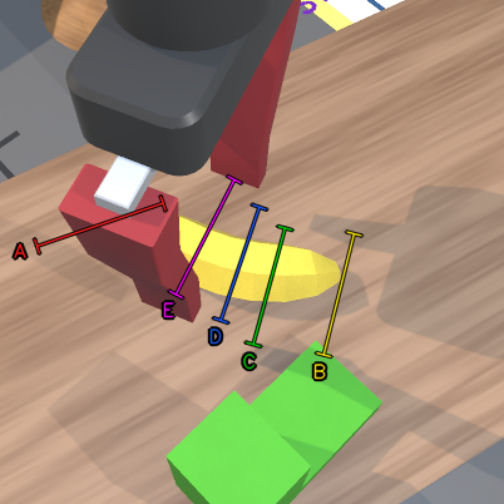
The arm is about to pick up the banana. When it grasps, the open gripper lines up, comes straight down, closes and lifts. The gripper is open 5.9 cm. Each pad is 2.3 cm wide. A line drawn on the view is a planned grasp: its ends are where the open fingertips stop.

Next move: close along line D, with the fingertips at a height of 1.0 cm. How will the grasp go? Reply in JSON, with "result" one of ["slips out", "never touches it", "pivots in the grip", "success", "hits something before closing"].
{"result": "success"}
